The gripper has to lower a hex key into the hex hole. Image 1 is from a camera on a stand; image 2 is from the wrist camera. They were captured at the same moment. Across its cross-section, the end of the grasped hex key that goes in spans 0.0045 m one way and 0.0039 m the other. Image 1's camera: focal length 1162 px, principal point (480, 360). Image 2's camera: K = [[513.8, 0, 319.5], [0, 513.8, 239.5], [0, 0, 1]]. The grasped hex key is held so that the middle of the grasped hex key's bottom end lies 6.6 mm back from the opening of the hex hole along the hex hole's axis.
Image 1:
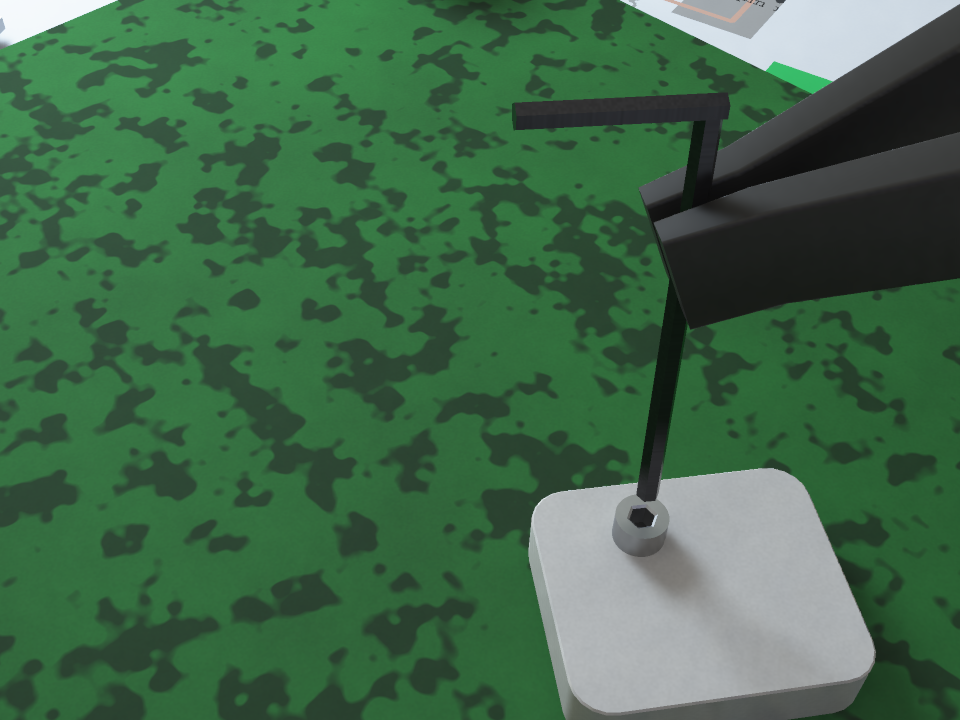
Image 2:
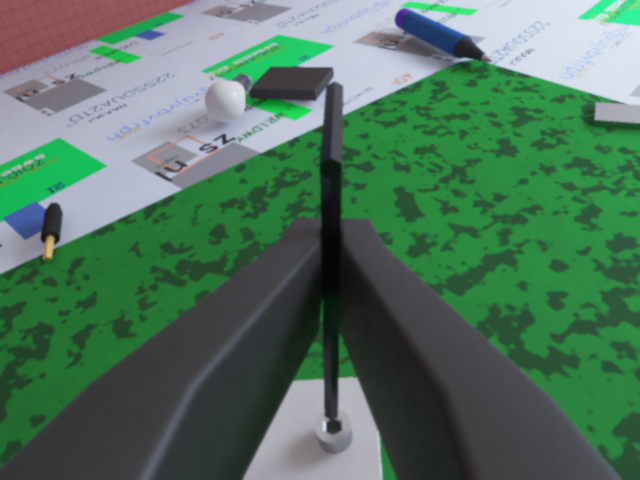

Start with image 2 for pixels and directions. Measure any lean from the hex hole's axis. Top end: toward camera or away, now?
toward
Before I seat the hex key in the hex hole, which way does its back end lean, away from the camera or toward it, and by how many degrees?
Toward the camera, by 1.7 degrees.
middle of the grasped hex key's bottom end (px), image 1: (647, 494)
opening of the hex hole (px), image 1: (642, 516)
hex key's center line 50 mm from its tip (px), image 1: (680, 288)
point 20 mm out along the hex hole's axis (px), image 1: (656, 453)
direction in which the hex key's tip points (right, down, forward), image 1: [-0.02, 0.76, 0.65]
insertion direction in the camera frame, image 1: [-0.03, 0.68, 0.73]
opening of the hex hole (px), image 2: (332, 425)
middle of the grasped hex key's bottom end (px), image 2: (331, 413)
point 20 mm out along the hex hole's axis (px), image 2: (324, 386)
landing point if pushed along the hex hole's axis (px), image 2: (333, 426)
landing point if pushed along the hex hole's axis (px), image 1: (642, 514)
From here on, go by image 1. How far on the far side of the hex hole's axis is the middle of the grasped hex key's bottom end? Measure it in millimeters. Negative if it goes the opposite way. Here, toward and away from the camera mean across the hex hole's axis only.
0
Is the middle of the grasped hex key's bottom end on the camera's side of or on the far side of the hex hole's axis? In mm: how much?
0 mm
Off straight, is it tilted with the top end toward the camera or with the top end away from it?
Top away
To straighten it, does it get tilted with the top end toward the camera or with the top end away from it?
Top toward
